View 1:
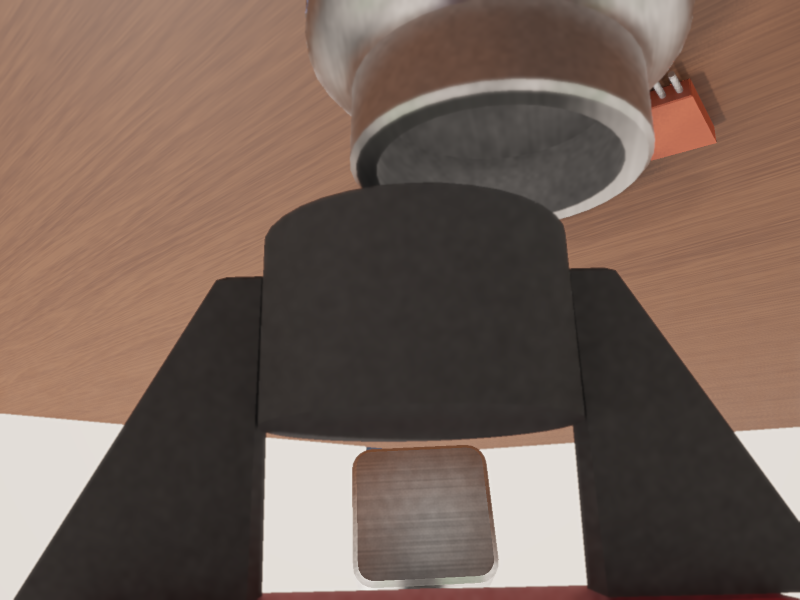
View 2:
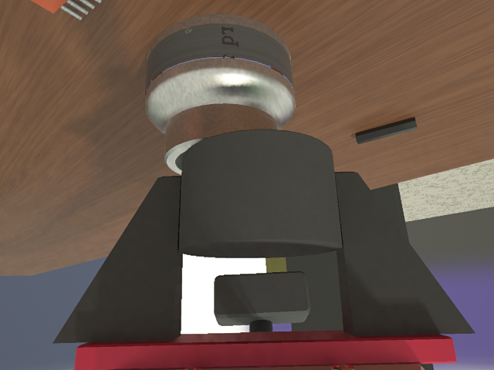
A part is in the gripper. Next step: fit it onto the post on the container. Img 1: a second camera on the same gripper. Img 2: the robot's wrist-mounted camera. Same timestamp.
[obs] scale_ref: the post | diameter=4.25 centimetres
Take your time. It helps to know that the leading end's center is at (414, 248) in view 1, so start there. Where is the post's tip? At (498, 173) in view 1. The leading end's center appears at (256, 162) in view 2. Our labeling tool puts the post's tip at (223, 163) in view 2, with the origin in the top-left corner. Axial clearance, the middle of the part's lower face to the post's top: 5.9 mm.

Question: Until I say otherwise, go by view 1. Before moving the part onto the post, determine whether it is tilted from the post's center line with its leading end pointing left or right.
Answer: Left
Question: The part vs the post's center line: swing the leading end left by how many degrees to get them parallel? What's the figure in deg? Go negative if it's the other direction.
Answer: -2
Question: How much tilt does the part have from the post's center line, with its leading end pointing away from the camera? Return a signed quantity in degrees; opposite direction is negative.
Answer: 0
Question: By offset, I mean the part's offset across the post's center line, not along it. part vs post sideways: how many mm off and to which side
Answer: 12.9 mm, left
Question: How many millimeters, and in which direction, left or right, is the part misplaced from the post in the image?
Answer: 12.9 mm, left
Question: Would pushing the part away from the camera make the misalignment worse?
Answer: Yes
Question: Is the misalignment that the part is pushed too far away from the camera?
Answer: Yes
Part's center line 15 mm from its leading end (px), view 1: (417, 339)
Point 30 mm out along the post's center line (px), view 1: (506, 380)
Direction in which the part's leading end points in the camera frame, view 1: [-0.02, -0.95, 0.30]
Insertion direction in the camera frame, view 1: [0.01, -0.95, 0.30]
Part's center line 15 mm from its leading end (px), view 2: (258, 207)
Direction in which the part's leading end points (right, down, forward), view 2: [-0.02, -0.95, 0.30]
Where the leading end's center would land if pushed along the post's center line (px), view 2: (255, 145)
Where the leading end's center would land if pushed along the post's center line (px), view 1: (414, 215)
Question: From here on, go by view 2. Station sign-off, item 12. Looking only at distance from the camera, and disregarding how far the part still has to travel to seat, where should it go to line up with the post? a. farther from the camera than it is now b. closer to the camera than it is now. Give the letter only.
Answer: a
